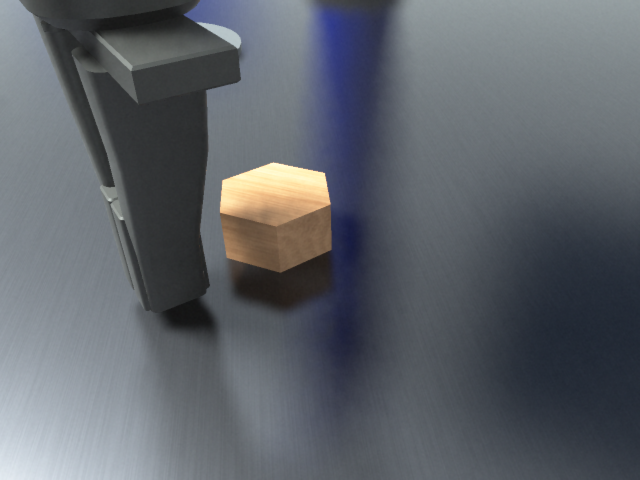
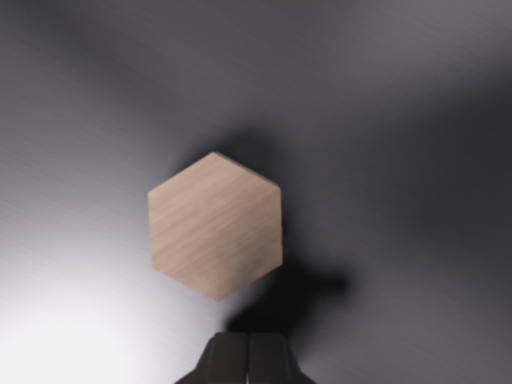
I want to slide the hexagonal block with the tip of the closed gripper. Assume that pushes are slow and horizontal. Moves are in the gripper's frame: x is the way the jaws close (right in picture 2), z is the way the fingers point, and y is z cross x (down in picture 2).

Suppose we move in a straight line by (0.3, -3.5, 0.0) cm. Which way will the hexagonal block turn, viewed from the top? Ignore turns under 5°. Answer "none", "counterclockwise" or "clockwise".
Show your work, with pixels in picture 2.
The push goes from (248, 364) to (262, 241).
In picture 2, it goes mostly up.
The center of mass is at (218, 223).
The push's line passes right of the center of mass.
Pushing up, right of the center of mass, turns it counterclockwise.
Answer: counterclockwise
